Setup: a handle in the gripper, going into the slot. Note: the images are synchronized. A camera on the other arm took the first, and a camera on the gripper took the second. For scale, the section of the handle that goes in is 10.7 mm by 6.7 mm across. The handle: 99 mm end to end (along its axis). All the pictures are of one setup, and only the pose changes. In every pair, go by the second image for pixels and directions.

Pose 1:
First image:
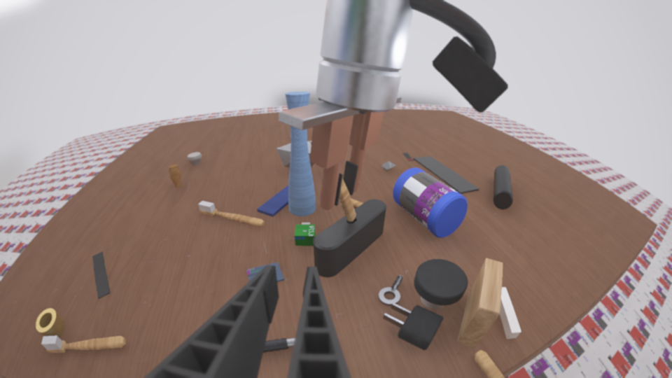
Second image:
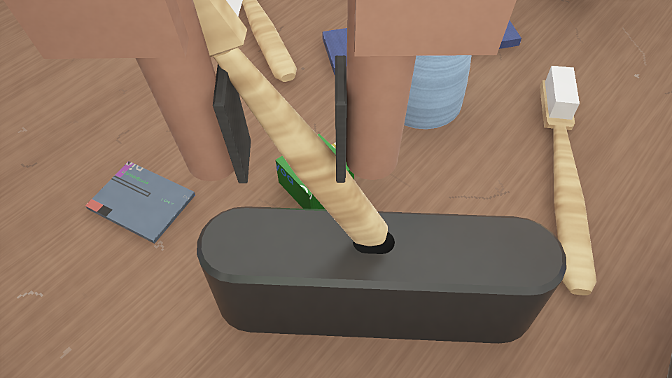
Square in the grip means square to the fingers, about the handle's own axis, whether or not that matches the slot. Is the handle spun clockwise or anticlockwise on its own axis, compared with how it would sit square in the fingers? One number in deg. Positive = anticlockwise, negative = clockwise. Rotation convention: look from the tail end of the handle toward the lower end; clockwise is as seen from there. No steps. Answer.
-6
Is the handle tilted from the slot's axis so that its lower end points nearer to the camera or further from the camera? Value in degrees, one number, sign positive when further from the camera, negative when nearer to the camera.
+3
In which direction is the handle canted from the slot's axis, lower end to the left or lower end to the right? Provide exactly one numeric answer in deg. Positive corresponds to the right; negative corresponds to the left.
+25
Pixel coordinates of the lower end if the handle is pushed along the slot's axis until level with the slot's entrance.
(374, 241)

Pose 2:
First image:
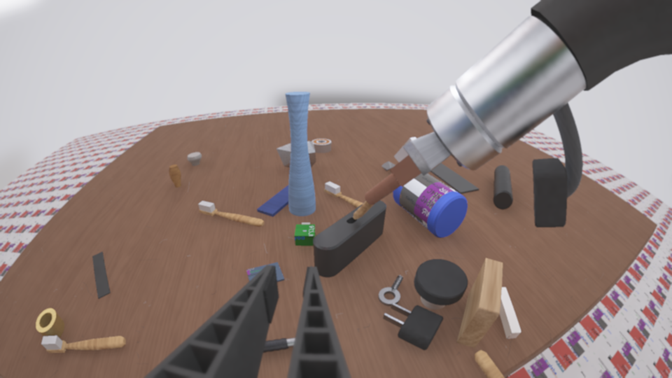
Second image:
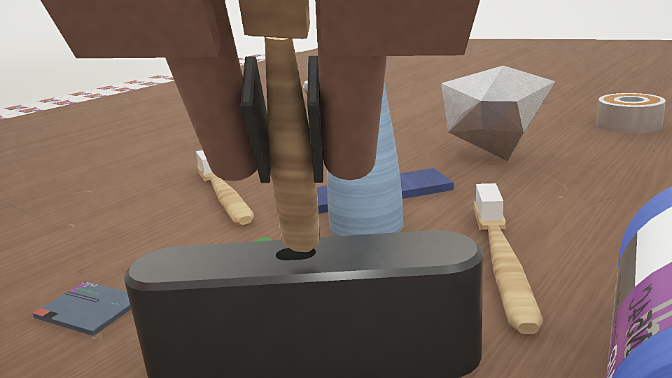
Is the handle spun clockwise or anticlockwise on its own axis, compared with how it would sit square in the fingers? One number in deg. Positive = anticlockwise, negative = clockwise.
-6
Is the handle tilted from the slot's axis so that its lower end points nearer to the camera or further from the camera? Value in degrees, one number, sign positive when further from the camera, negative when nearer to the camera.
+33
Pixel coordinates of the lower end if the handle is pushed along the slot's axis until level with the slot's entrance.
(303, 257)

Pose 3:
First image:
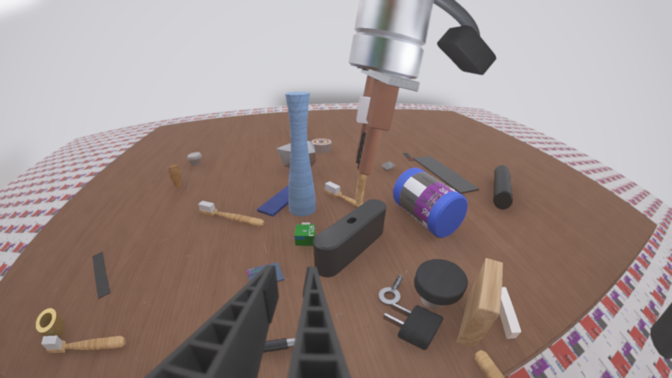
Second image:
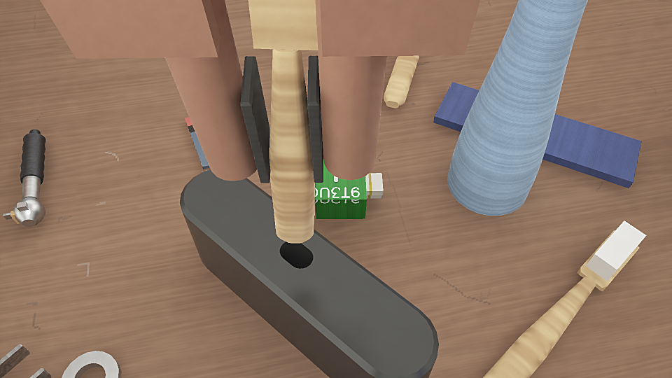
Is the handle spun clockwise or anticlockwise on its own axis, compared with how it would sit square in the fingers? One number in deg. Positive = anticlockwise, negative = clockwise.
0
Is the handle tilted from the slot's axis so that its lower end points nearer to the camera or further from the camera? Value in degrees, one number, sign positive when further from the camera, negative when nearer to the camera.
+5
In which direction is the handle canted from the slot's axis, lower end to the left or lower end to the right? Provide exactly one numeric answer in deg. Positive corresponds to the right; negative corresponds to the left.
-2
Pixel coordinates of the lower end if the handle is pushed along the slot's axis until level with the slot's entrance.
(298, 269)

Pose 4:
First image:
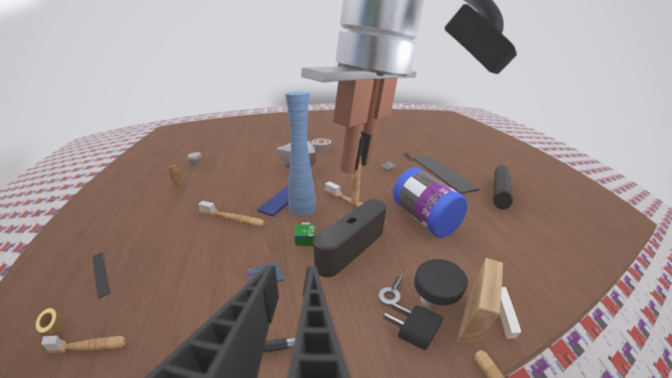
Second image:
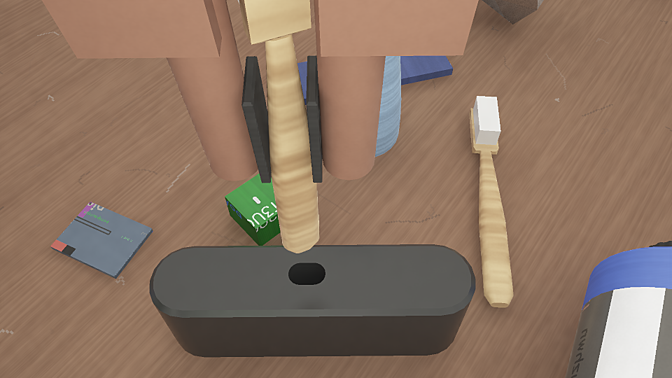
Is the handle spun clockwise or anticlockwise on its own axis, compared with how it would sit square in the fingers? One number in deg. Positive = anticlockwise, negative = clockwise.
+23
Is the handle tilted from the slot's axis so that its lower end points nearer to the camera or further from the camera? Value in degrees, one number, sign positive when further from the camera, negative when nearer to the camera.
0
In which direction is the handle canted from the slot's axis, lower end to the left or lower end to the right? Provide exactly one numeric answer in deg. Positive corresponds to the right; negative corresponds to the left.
0
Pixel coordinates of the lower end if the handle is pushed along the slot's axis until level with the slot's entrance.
(305, 280)
